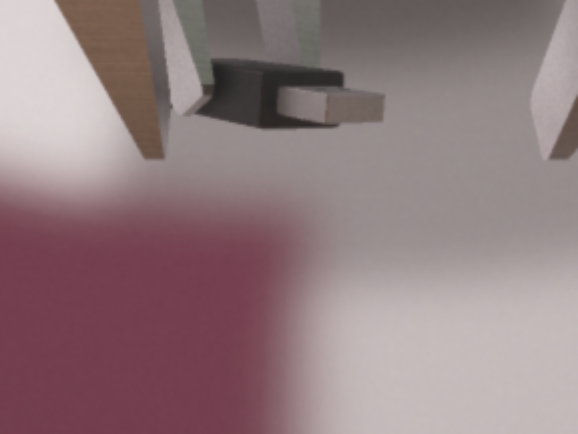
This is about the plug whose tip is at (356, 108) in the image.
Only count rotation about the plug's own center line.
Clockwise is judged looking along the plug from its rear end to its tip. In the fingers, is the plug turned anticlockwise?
No
